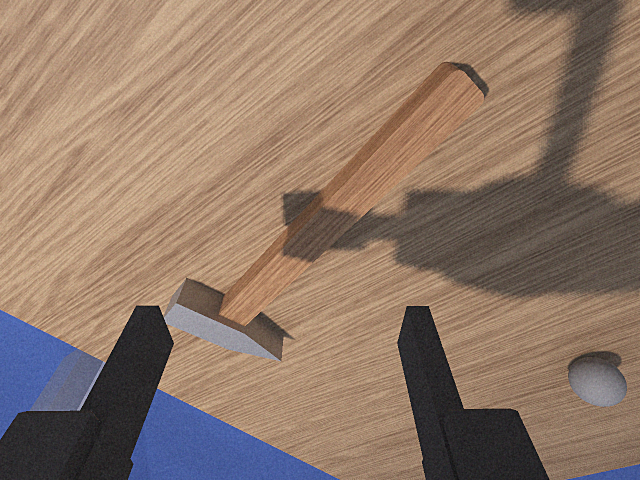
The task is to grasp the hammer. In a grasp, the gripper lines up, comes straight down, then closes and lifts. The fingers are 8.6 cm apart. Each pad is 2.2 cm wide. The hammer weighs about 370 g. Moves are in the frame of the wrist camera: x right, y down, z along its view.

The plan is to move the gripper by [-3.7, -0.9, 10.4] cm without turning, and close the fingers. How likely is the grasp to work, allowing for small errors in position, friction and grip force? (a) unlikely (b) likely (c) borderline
b

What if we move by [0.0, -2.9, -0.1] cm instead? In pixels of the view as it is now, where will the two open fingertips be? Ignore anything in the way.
[166, 244] and [402, 246]

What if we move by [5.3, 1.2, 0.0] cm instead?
[312, 356] and [544, 356]

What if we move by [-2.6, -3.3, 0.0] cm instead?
[95, 234] and [330, 236]

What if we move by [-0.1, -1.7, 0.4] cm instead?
[169, 276] and [396, 277]
